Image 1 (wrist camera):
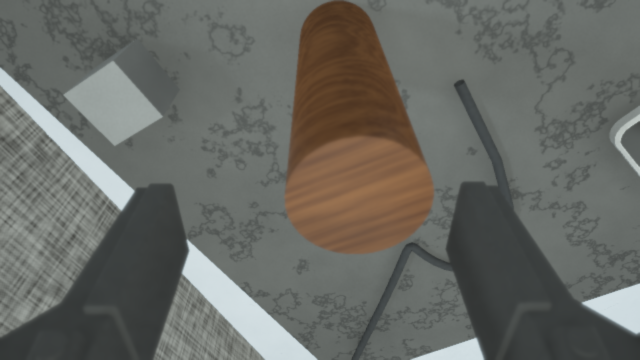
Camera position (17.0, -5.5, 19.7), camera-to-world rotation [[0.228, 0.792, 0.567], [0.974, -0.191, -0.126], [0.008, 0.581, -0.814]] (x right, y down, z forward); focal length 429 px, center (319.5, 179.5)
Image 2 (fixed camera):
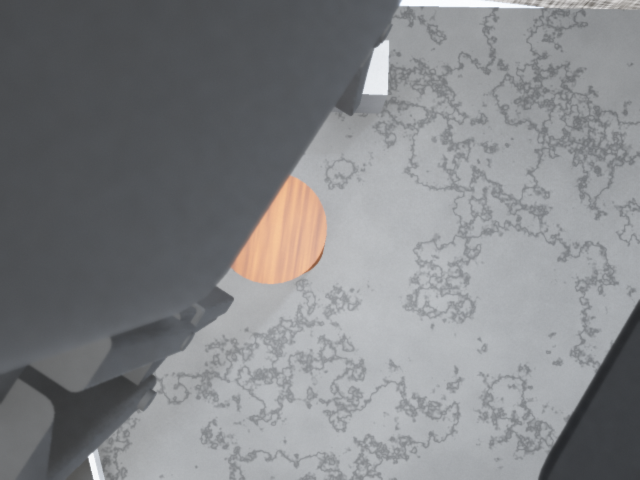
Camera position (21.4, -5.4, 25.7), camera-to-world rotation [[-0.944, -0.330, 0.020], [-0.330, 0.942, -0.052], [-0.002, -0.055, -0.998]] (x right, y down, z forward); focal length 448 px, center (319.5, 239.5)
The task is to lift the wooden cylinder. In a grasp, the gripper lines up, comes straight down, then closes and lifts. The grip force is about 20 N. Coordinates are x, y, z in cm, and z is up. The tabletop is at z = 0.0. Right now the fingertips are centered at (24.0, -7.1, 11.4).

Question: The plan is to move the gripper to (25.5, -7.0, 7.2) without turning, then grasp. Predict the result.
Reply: A finger catches its edge, and pushes it aside.

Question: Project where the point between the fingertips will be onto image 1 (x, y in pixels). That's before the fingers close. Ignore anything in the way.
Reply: (331, 173)

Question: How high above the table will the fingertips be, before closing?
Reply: 7.2 cm

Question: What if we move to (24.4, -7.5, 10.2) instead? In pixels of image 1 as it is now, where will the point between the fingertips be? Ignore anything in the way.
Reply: (309, 203)

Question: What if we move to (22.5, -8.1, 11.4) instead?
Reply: (265, 177)
